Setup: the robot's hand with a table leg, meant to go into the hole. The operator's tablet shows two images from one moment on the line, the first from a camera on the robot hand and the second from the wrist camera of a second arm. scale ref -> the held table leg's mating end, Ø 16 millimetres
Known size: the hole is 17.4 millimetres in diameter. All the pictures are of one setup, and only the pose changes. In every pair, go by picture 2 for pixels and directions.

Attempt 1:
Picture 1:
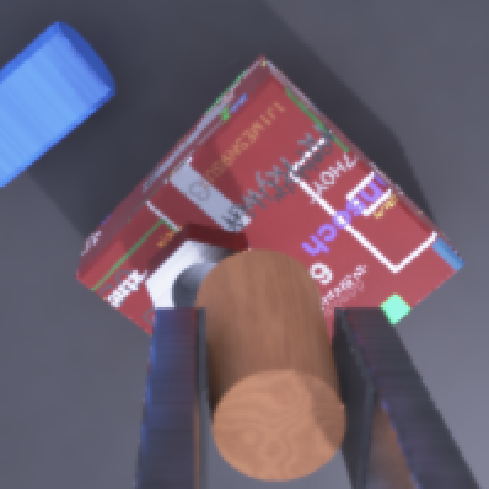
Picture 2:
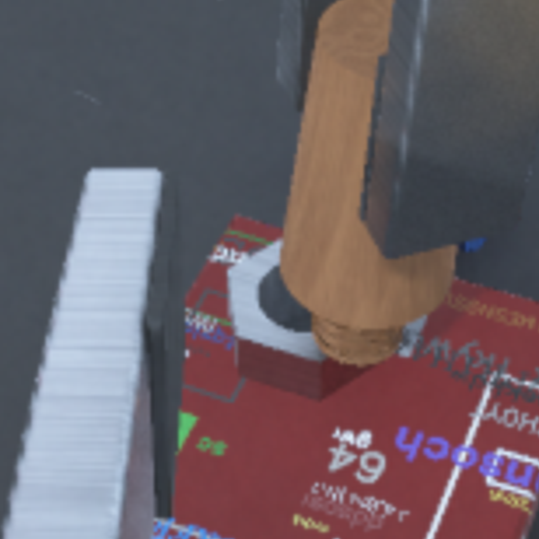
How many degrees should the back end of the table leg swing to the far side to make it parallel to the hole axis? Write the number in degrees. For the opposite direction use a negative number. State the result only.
-2
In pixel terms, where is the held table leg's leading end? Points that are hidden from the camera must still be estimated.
(357, 331)
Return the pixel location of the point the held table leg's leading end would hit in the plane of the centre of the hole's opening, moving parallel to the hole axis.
(356, 334)
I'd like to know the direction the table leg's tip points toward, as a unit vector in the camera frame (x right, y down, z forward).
[-0.04, 0.77, 0.63]

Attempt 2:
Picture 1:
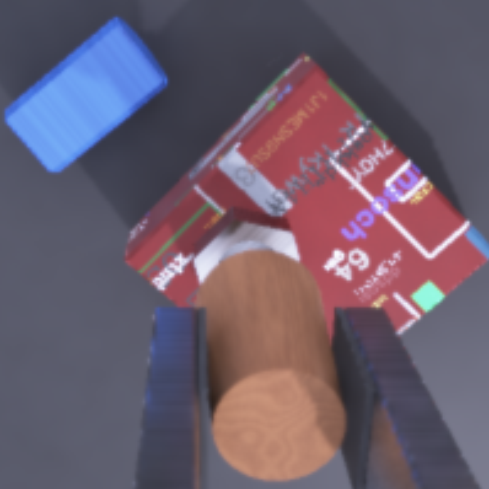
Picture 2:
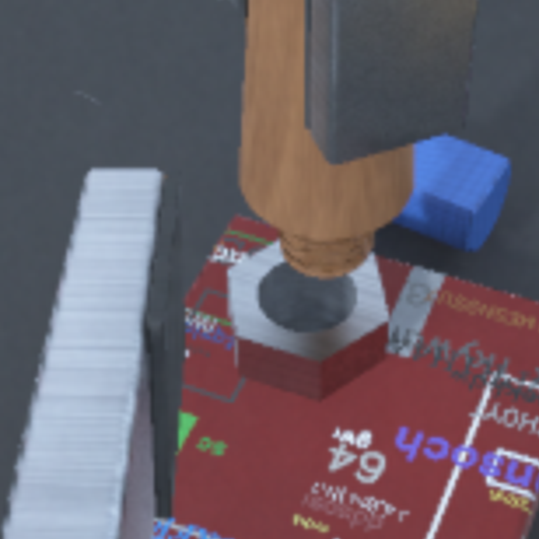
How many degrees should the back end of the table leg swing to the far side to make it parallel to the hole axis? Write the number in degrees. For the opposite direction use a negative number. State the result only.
0
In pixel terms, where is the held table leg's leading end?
(325, 245)
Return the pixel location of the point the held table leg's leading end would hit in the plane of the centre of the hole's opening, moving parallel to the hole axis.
(324, 288)
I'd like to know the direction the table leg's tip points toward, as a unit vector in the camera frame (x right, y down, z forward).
[0.02, 0.75, 0.66]

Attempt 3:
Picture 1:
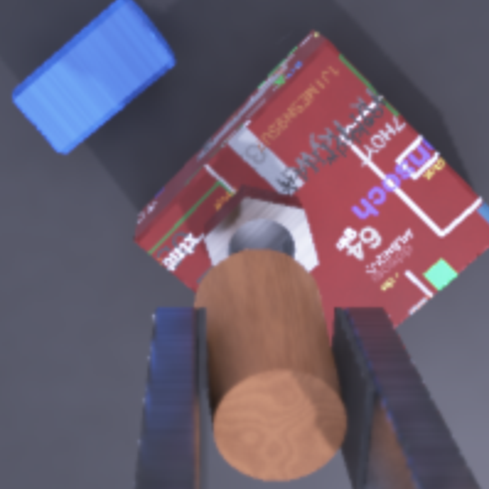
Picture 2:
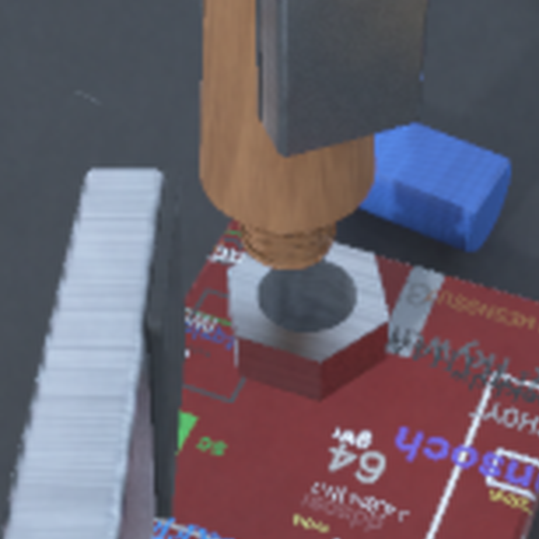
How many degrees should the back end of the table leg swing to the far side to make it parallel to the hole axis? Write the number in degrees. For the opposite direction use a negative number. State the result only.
0
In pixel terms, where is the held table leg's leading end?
(288, 237)
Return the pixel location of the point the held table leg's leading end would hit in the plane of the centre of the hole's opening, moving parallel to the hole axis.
(288, 284)
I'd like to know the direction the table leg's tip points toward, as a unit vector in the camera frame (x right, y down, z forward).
[0.02, 0.75, 0.67]

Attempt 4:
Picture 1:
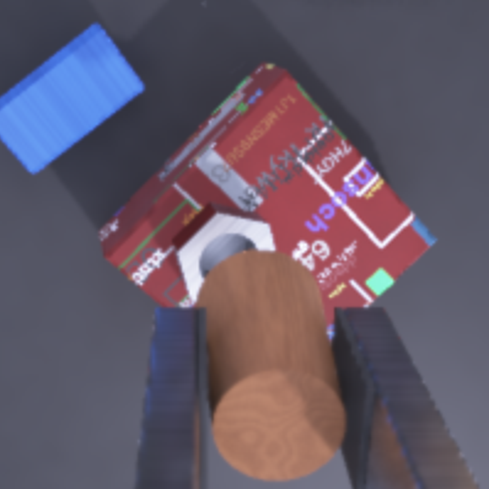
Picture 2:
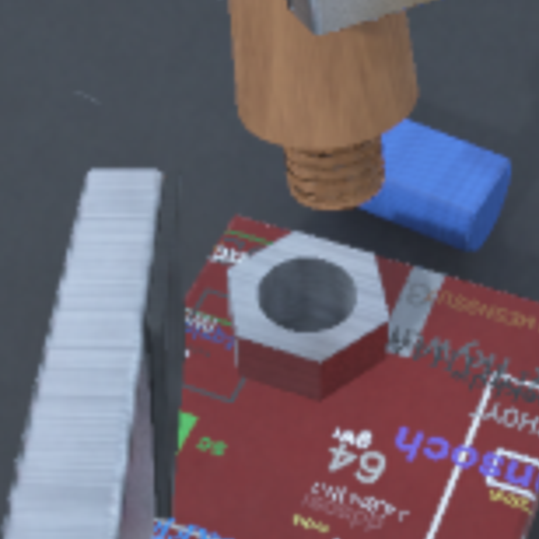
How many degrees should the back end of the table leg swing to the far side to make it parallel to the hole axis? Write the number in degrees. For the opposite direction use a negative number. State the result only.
-9
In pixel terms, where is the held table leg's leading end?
(337, 183)
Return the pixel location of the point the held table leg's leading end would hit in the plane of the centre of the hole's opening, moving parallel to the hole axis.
(334, 284)
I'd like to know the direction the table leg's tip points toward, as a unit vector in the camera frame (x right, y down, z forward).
[0.12, 0.84, 0.53]
